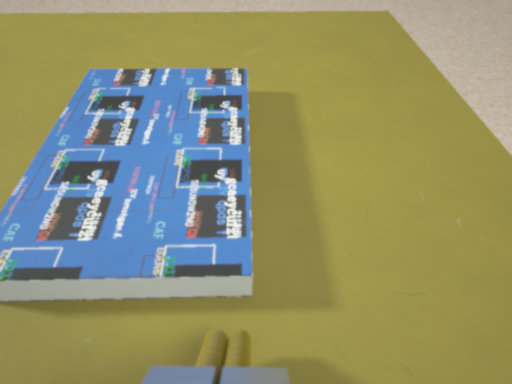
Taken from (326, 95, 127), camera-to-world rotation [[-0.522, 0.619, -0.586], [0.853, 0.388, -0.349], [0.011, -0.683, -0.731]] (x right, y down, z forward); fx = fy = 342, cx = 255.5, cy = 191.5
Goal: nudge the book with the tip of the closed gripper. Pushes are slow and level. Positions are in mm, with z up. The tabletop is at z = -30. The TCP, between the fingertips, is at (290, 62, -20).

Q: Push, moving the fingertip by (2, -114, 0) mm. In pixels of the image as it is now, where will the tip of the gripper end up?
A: (46, 233)

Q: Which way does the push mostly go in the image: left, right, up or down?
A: left

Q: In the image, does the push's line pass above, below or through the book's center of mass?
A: Below it

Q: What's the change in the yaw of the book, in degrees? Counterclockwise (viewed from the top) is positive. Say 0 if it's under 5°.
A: -22

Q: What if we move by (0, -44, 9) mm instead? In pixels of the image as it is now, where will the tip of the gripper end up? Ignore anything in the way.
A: (143, 287)

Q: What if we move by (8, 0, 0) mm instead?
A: (216, 369)

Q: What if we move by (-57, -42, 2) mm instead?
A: (224, 214)
